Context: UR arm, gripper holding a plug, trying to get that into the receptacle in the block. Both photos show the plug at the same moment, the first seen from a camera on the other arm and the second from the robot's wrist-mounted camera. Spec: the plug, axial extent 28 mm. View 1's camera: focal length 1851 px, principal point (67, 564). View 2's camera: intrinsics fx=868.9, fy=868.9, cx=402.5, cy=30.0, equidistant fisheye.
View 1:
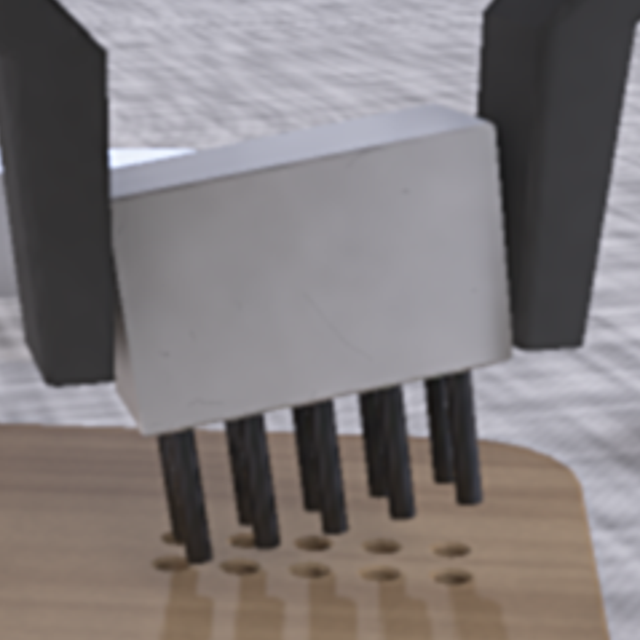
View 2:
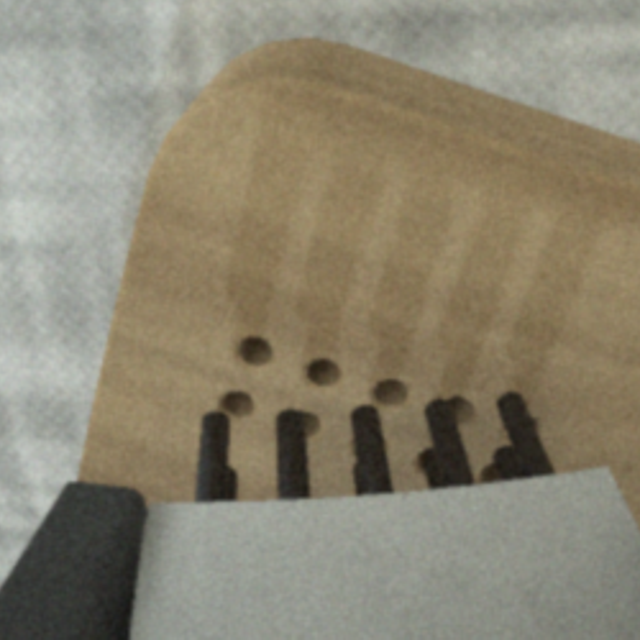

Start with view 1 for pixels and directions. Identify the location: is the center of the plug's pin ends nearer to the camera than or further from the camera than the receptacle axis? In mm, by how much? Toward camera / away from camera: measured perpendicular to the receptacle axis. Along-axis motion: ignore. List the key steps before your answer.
View 1: leading end at (326, 518), receptacle at (311, 556)
View 2: leading end at (365, 442), receptacle at (379, 420)
Let g be the gap along the axis, d the offset away from view 1's camera, and s the offset to the right in view 1
s ≈ 1.0 mm
In view 1 it looks 2.8 mm out along the axis: 0.92 g + 0.39 d = 2.8
In view 2 it looks 1.6 mm out along the axis: 0.61 g + 0.77 d - 0.19 s = 1.6
Solving: g = 3.1 mm, d = -0.1 mm
Answer: 0.1 mm nearer
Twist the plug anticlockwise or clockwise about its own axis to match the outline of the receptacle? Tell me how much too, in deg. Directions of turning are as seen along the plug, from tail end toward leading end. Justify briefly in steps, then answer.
Across its leading end, its midline runs from (180, 550) to (470, 487)
Matched to the receptacle, that would run from (178, 531) to (479, 505)
So it's rolled about 19° anticlockwise
Answer: 19 degrees clockwise
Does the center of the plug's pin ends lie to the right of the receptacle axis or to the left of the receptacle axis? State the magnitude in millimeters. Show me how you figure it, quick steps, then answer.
Leading end at (326, 518), receptacle at (311, 556)
Gap along the axis ≈ 3.1 mm
Pushed straight in, it lands at (324, 557)
Its miss has a component of 13.5 px to the right
Scale that way ≈ 13.52 px/mm
Offset = 13.5 / 13.52 = 1.0 mm
Answer: 1.0 mm right
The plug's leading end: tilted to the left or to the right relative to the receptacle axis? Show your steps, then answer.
Leading end at (326, 518)
20 mm back along its center line: (293, 255)
If it were straight, that would be at (333, 252)
The difference has a component of 39.9 px to the left
At about 14.45 px/mm, that's 39.9 / 14.45 = 2.8 mm
Its tail end leans asin(2.8 / 20) = 8° that way, so its leading end points to the right
Answer: right
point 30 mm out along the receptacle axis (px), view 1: (320, 152)
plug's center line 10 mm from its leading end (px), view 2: (381, 544)
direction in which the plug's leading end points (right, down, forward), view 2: [-0.13, -0.23, 0.96]
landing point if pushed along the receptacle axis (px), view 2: (367, 416)
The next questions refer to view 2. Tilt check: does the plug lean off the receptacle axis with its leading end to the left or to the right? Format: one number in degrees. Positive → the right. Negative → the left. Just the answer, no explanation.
-8
